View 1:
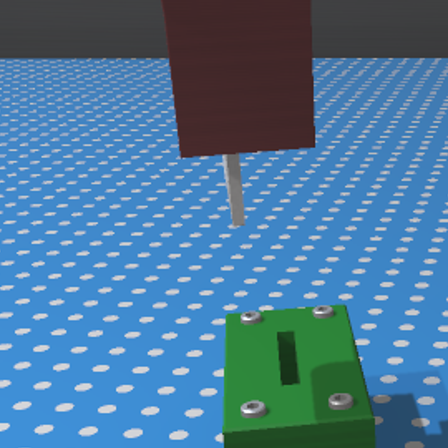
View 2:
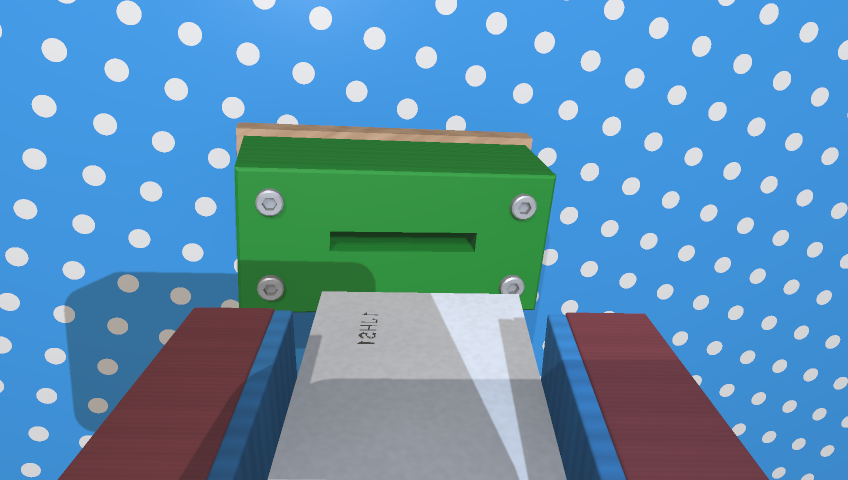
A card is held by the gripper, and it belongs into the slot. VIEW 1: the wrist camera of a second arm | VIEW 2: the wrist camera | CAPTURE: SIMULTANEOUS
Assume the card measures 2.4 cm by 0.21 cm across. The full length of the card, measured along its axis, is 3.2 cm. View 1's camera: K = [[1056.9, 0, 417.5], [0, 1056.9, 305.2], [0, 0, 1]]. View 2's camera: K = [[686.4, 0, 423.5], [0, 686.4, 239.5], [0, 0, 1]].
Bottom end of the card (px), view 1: (234, 197)
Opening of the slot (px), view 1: (288, 356)
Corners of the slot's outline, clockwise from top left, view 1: (276, 332), (294, 330), (300, 383), (281, 385)
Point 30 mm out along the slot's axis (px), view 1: (276, 212)
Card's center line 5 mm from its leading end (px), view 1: (231, 172)
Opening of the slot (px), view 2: (404, 241)
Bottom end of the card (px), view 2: (420, 299)
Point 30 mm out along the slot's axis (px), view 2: (433, 333)
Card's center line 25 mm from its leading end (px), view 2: (418, 434)
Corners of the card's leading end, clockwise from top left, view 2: (322, 290), (518, 293), (517, 308), (323, 305)
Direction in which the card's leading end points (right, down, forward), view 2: [0.00, -0.41, 0.91]
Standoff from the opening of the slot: 34 mm
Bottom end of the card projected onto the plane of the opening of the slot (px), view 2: (389, 200)
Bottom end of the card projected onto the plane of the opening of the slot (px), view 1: (249, 366)
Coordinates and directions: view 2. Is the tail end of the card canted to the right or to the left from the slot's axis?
Left
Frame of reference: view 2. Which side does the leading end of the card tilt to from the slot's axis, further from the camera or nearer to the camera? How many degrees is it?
Further, 3 degrees
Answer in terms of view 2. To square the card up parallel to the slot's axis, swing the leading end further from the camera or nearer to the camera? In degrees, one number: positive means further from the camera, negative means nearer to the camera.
-3
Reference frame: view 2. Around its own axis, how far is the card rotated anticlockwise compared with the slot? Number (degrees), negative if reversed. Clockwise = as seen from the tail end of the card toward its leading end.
4
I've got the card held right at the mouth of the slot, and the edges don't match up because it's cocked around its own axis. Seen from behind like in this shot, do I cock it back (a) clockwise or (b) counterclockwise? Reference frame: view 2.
a
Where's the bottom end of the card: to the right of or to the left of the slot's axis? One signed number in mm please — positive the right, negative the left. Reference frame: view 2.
0
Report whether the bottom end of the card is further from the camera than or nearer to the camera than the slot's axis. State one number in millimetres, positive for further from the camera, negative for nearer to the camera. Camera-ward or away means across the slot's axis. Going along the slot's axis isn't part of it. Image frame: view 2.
-8
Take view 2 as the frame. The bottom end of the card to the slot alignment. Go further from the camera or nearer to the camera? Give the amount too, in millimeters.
Further, 8 mm
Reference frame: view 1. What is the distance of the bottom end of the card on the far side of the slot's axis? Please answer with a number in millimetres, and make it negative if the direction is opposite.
-3
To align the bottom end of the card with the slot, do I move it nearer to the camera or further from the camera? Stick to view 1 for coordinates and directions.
Further
